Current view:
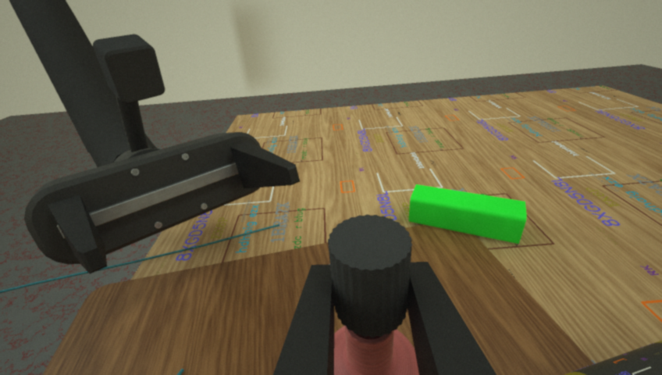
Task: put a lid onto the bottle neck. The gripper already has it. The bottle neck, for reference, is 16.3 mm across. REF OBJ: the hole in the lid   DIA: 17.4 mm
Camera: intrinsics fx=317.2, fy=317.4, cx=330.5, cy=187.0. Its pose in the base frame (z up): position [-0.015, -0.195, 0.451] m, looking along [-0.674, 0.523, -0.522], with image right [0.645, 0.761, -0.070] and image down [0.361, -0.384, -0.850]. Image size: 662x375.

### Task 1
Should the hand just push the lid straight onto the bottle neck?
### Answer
Yes. It's lined up and straight, so push it straight on.

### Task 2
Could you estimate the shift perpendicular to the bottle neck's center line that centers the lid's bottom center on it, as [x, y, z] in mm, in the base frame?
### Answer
[-0.3, -0.3, 0.0]

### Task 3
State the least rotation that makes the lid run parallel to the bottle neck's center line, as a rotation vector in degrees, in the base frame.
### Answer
[0, 0, 0]

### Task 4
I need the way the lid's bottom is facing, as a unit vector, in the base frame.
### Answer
[0.01, 0.00, -1.00]

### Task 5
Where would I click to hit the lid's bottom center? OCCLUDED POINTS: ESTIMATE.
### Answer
[370, 304]

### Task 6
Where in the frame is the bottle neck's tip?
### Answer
[369, 320]

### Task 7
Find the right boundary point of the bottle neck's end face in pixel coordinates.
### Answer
[394, 321]

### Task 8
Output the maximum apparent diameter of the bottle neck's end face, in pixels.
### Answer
50 px

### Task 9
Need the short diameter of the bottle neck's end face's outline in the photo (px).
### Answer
43 px

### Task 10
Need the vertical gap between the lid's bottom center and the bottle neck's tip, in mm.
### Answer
8.1 mm

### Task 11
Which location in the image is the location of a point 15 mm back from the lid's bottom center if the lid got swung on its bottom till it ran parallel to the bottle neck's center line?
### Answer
[370, 270]

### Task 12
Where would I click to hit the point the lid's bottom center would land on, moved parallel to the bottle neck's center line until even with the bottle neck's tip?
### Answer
[370, 320]
